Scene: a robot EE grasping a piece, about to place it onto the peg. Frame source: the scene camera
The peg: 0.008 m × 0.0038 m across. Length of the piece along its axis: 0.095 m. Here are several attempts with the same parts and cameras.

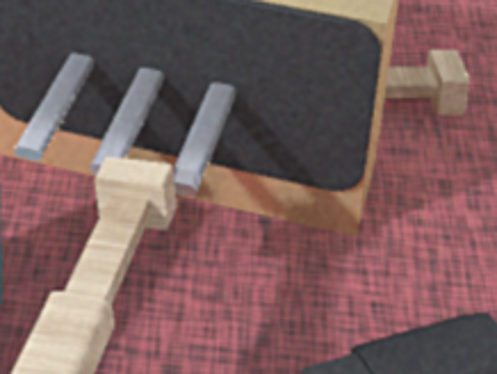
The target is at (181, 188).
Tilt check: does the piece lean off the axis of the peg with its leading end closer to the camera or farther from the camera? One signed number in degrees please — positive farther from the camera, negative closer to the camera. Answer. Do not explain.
0
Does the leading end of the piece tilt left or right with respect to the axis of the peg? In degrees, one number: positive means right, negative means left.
0
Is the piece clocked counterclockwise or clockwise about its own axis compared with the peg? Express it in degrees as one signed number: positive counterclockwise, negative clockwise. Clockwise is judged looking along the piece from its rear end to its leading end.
8

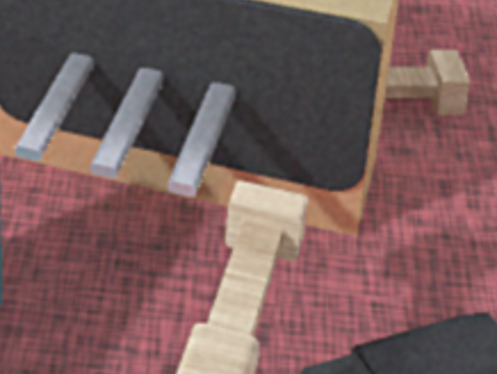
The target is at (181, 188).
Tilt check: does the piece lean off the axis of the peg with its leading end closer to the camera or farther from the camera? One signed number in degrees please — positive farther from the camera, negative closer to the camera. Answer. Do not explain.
0
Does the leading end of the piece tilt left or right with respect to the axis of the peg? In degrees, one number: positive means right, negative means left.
0
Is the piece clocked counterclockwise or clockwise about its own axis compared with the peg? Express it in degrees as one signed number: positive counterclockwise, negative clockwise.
0

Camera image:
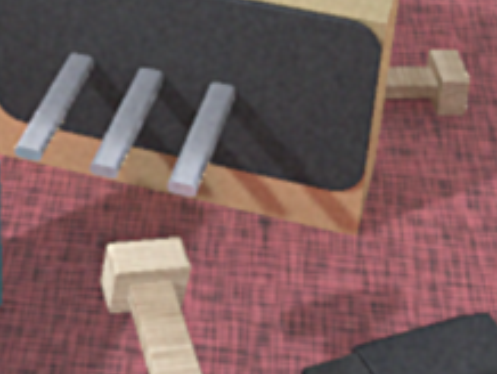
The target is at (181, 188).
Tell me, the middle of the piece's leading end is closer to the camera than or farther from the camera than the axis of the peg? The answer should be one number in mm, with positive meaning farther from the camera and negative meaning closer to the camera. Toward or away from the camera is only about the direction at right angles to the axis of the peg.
-1
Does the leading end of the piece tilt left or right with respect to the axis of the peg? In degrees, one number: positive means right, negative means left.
-31
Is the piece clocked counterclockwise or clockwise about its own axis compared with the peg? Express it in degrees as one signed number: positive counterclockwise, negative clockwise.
-6

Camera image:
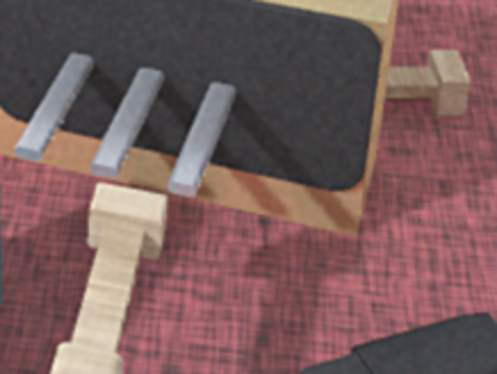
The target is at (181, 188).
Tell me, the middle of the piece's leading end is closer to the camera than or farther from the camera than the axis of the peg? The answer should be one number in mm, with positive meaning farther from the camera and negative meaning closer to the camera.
5
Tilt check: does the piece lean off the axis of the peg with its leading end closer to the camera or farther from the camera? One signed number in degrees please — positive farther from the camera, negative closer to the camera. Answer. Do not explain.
-4
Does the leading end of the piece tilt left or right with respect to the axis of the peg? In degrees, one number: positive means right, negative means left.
-7
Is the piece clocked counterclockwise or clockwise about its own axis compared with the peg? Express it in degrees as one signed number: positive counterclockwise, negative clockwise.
-3
